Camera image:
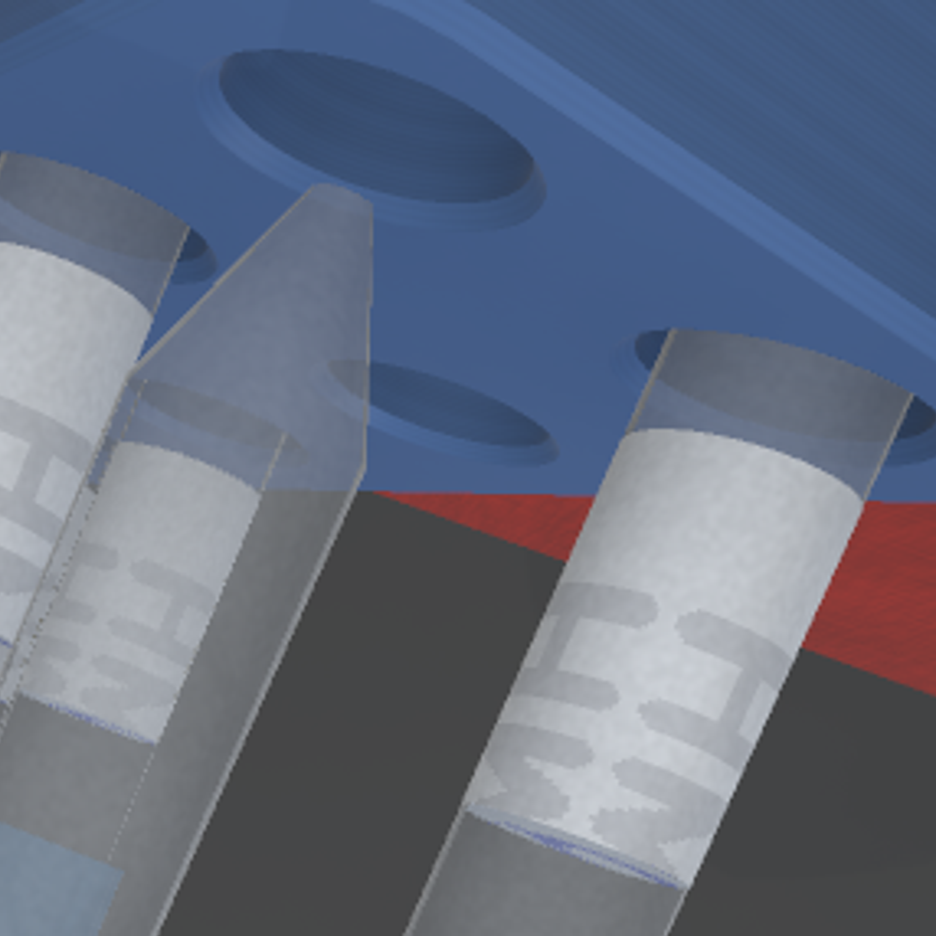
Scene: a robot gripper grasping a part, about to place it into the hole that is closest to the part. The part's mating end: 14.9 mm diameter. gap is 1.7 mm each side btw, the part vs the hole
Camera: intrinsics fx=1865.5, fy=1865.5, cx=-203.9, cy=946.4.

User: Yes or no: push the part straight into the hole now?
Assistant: No. Swing the part's rear end 2.9 degrees to the near side, pivoting on its tip. Then slide it straight in.
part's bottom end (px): (342, 198)
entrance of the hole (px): (363, 146)
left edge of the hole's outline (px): (211, 93)
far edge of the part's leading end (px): (338, 207)
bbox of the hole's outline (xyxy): [211, 61, 523, 222]
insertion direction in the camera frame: [0.37, -0.92, -0.11]
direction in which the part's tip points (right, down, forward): [0.38, -0.91, -0.16]
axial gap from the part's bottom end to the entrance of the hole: 2.9 mm
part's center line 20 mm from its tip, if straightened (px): (203, 530)
